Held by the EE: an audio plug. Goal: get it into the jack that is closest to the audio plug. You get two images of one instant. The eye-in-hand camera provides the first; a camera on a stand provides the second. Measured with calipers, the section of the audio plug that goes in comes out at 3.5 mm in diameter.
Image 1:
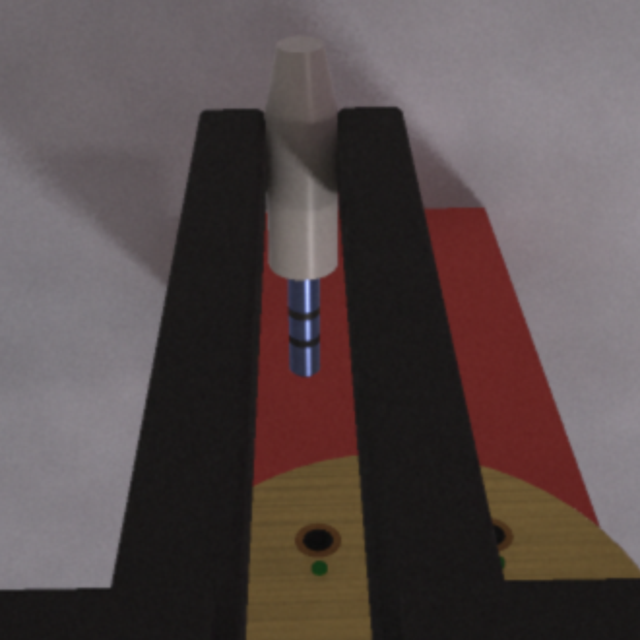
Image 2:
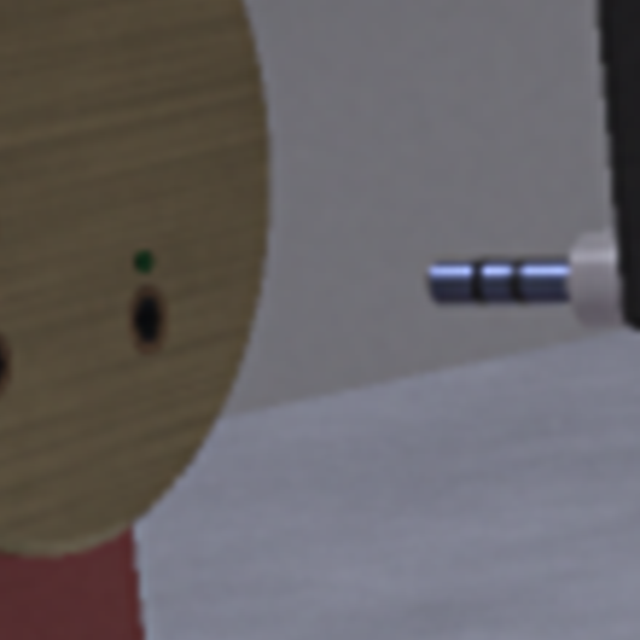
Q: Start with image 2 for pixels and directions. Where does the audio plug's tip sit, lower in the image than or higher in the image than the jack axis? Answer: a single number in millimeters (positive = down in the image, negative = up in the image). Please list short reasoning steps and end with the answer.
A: Tip at (435, 283), jack at (147, 319)
Gap along the axis ≈ 26.3 mm
Pushed straight in, it lands at (154, 289)
Its miss has a component of 30.0 px up in the image
Scale that way ≈ 12.51 px/mm
Offset = 30.0 / 12.51 = 2.4 mm
So: -2.4
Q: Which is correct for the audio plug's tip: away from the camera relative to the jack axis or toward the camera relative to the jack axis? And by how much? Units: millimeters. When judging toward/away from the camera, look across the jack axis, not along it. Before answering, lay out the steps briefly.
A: Image 2: tip at (435, 283), jack at (147, 319)
Image 1: tip at (305, 370), jack at (318, 540)
Let g be the gap along the axis, d the offset away from image 2's camera, and s the offset downward in image 2
s ≈ -2.4 mm
In image 2 it looks 22.1 mm out along the axis: 0.82 g + 0.57 d = 22.1
In image 1 it looks -1.3 mm across the axis (right is positive): -0.99 d + 0.12 s = -1.3
Solving: g = 26.2 mm, d = 1.0 mm
So: away, 1.0 mm
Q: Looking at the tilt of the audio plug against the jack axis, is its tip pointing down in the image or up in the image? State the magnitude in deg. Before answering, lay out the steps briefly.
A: Tip at (435, 283)
10 mm back along its center line: (546, 281)
If it were straight, that would be at (546, 281)
The difference has a component of 0.2 px down in the image
At about 13.06 px/mm, that's 0.2 / 13.06 = 0.0 mm
Its back end leans asin(0.0 / 10) = 0° that way
So: 0°
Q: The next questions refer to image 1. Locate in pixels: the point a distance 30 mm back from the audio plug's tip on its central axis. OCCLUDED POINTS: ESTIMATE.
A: (301, 127)
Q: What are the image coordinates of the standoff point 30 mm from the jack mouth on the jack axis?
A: (316, 331)
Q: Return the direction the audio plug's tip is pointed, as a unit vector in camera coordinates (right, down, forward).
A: [0.01, 0.94, 0.35]
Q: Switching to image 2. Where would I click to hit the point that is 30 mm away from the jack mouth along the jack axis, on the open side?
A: (470, 314)
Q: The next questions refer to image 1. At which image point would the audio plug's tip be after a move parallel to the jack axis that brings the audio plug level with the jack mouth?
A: (307, 554)
